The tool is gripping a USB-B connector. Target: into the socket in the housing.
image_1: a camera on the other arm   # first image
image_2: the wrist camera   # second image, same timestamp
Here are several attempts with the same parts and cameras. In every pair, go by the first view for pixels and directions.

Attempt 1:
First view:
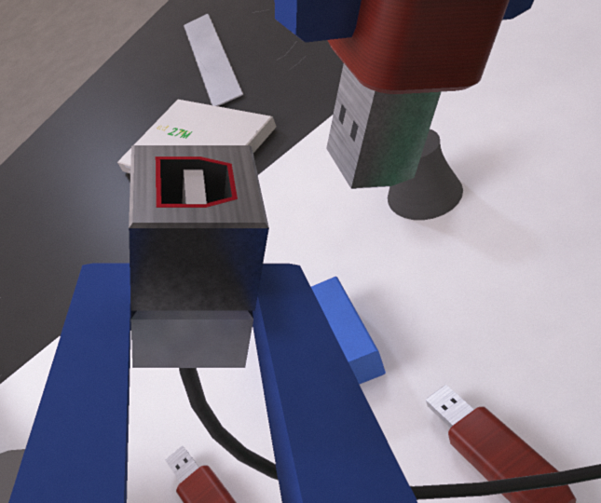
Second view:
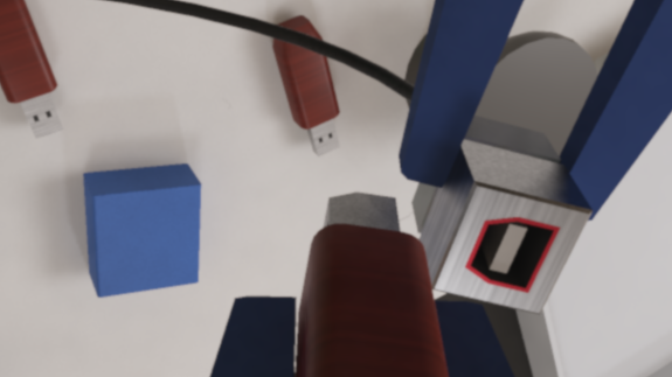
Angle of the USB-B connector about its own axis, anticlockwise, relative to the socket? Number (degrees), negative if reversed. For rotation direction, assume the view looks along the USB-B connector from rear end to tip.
6
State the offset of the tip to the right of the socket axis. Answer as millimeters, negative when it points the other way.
18.3
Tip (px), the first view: (370, 167)
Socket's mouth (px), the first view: (195, 181)

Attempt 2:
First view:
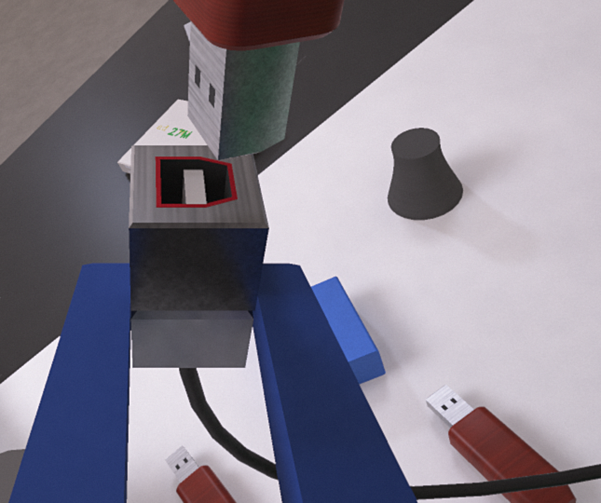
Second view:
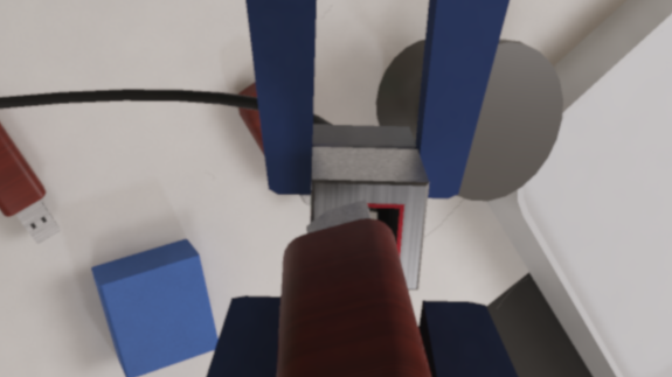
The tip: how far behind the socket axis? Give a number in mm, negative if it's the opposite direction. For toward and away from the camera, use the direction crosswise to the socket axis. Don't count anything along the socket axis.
-3.3
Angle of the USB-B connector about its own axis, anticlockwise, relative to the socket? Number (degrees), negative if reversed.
18
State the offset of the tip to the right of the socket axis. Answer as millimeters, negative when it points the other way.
3.9
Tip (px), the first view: (236, 132)
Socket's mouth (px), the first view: (195, 181)

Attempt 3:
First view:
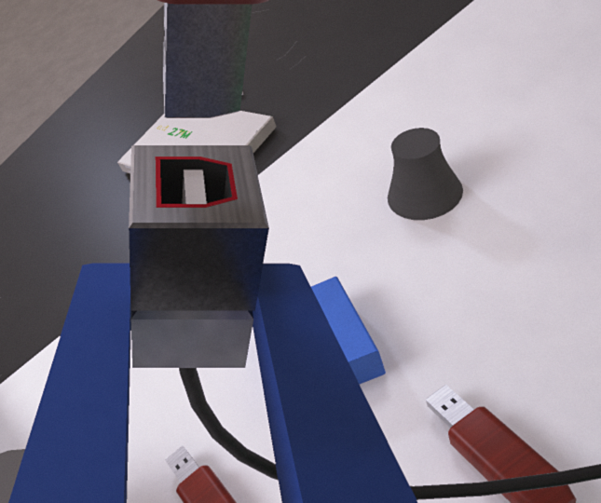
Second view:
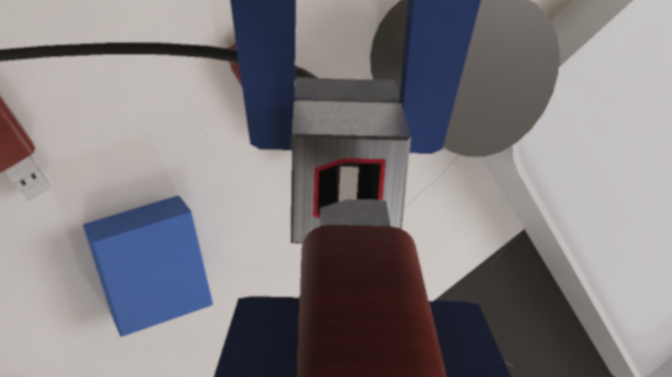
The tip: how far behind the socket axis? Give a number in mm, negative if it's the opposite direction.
0.0
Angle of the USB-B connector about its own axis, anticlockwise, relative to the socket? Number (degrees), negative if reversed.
0
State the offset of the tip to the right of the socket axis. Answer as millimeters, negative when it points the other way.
0.0
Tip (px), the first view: (200, 98)
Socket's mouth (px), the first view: (195, 181)

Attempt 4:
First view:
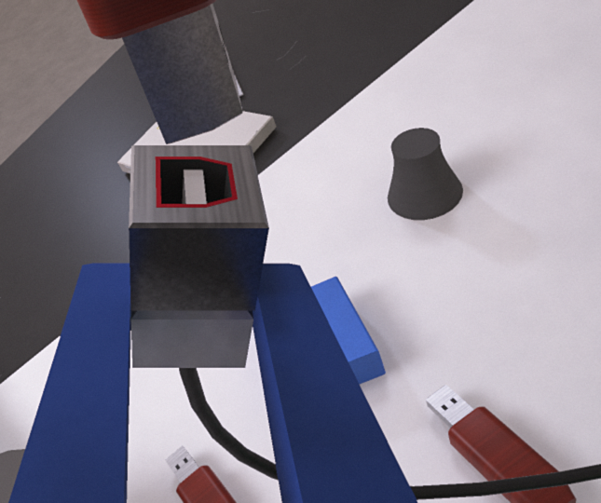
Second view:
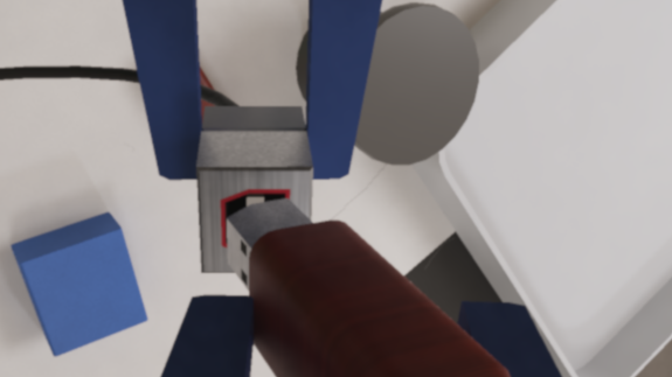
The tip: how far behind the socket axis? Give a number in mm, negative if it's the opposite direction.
-4.1
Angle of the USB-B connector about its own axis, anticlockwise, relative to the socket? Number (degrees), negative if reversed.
0
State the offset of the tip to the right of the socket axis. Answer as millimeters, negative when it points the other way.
0.3
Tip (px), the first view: (202, 111)
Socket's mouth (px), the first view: (195, 181)

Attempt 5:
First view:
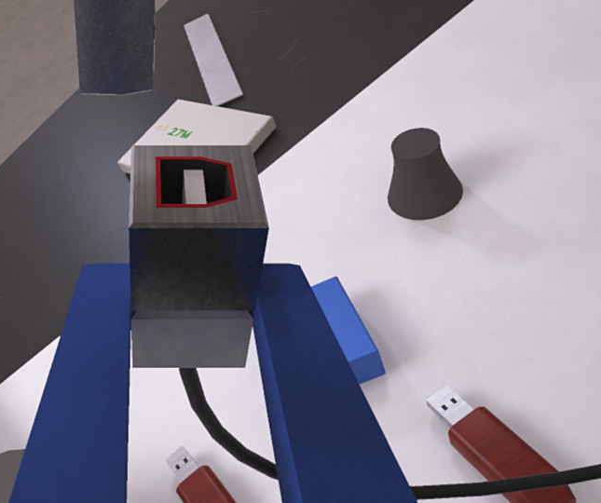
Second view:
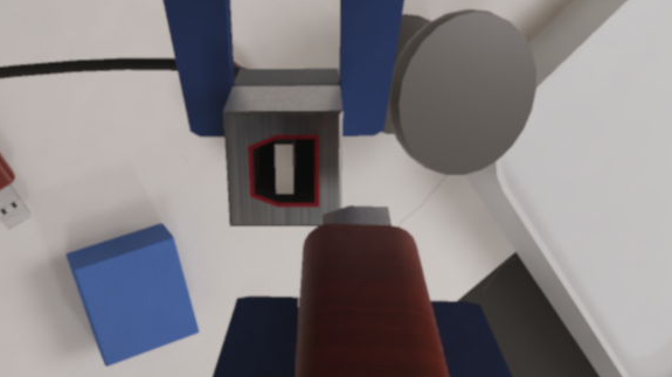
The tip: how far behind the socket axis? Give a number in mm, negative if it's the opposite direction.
4.3
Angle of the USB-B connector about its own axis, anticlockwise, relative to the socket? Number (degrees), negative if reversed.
-2
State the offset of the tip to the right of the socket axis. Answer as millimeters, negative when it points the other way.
-8.4
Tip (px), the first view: (118, 77)
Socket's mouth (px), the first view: (195, 181)
